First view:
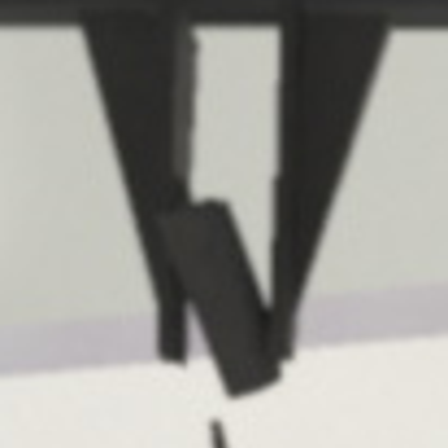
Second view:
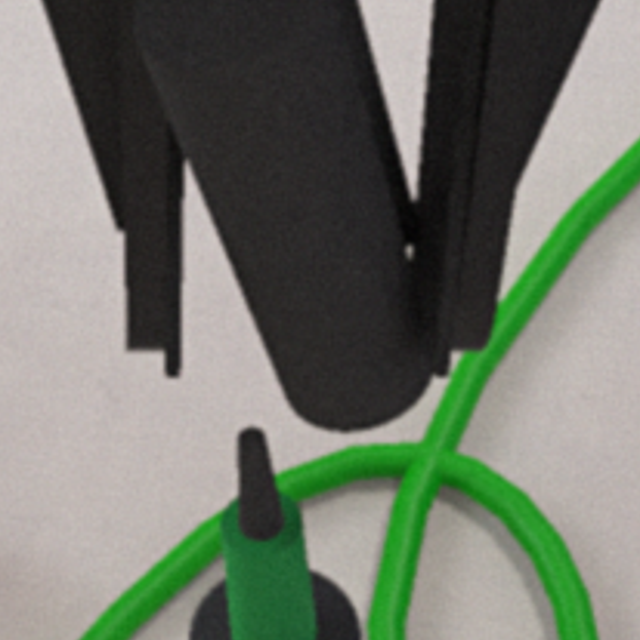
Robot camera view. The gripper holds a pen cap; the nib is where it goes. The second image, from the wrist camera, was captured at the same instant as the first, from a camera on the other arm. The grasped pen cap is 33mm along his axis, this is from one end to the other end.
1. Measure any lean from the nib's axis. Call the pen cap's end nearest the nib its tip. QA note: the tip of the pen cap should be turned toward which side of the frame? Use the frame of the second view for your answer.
Left
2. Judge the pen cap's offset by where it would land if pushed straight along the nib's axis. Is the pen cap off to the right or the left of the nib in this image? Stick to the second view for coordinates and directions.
The right
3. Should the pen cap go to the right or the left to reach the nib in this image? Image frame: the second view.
The left
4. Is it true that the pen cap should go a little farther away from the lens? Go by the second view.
No
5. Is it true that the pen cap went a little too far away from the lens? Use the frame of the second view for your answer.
Yes
